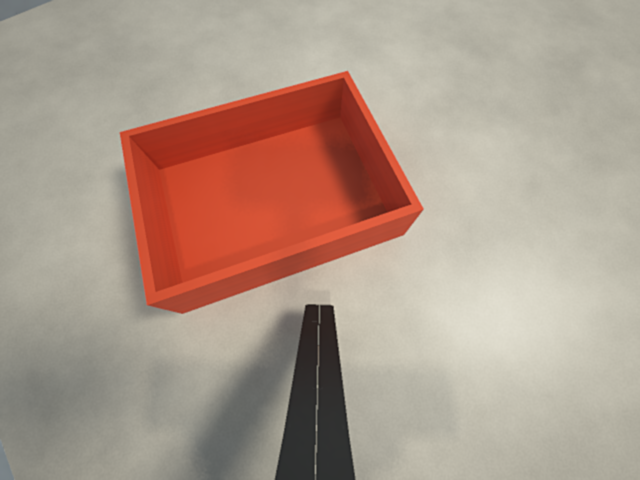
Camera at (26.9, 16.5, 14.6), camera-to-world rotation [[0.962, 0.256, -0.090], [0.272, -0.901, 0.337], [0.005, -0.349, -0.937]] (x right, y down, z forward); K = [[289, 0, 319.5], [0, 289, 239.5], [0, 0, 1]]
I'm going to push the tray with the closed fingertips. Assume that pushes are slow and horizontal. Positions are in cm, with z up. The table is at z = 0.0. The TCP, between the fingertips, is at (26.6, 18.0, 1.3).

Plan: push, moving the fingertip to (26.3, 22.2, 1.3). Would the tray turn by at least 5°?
Yes
